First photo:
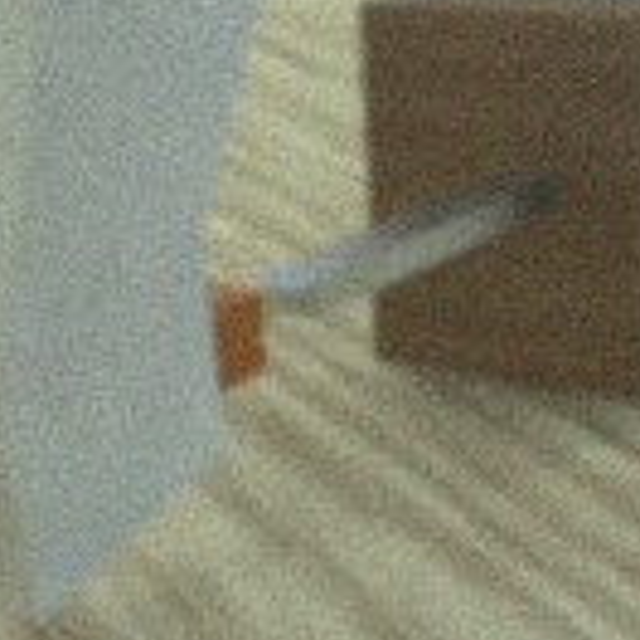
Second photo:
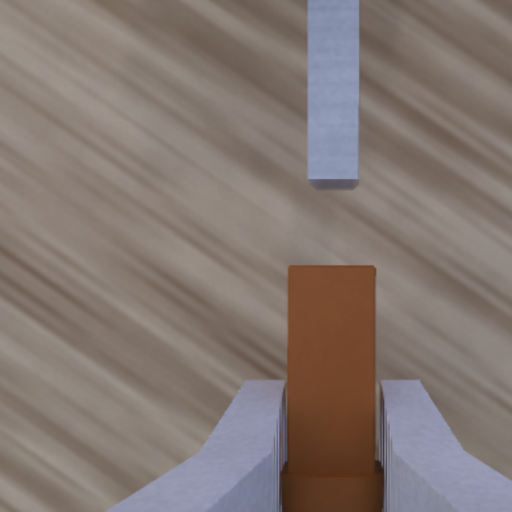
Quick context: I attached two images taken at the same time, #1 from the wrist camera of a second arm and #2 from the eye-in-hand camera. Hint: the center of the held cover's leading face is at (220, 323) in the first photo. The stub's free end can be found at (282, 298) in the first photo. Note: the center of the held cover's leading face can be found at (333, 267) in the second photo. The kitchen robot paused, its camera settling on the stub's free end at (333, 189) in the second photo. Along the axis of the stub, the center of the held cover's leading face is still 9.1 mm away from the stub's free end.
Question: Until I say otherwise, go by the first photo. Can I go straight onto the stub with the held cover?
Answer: Yes. It's lined up and straight, so guide it straight on.
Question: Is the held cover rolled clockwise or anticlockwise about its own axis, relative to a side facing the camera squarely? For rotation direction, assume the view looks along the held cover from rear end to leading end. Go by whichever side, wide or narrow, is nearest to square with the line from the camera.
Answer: clockwise
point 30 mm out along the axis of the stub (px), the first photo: (59, 396)
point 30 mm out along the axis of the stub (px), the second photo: (333, 447)
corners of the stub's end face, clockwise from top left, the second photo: (315, 187), (351, 187), (351, 190), (316, 190)
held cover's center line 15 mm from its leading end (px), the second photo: (333, 396)
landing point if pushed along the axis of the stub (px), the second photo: (333, 188)
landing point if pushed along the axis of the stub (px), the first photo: (282, 296)
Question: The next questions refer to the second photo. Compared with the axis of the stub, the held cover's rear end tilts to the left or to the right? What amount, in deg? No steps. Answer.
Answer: 0°
